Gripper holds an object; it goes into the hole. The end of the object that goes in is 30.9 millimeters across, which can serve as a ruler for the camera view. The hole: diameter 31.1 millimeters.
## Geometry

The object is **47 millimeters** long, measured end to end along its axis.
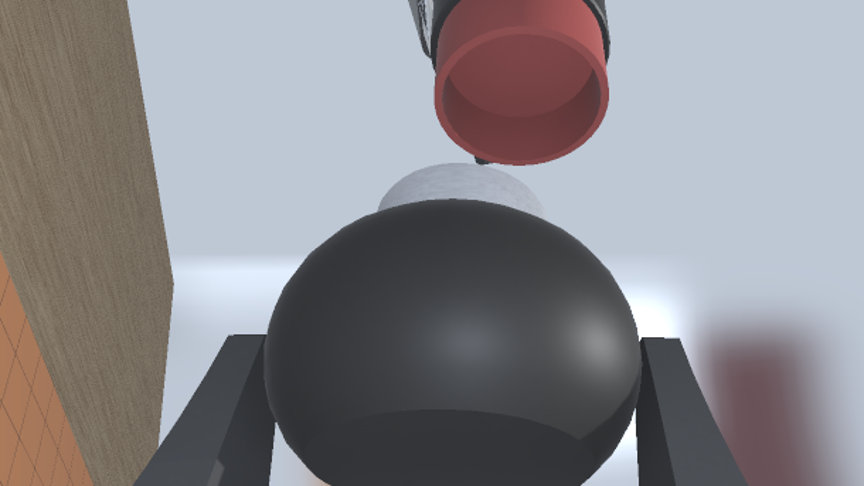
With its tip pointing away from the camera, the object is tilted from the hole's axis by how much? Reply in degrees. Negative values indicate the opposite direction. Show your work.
If it were straight, the object would be seen about 50° from end-on
It's seen about 50° from end-on
Its tail end leans 50 - 50 = 0°
So: 0
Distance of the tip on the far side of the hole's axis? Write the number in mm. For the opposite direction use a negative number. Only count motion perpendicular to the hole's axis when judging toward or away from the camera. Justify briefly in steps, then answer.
Tip at (462, 220), hole at (521, 103)
Gap along the axis ≈ 25.2 mm
Pushed straight in, it lands at (466, 124)
Its miss has a component of 21.5 px further from the camera
Scale that way ≈ 3.9 px/mm
Offset = 21.5 / 3.9 = 5.5 mm
So: 5.5
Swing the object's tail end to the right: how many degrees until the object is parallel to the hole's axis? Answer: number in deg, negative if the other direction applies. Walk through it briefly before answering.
Tip at (462, 220)
30 mm back along its center line: (455, 366)
If it were straight, that would be at (457, 366)
The difference has a component of 1.6 px to the left
At about 6.3 px/mm, that's 1.6 / 6.3 = 0.3 mm
Its tail end leans asin(0.3 / 30) = 1° that way, so its tip points to the right
So: 1
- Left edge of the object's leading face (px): (382, 219)
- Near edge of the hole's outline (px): (524, 34)
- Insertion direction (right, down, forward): [0.00, -0.84, 0.54]
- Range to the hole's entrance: 13.9 cm
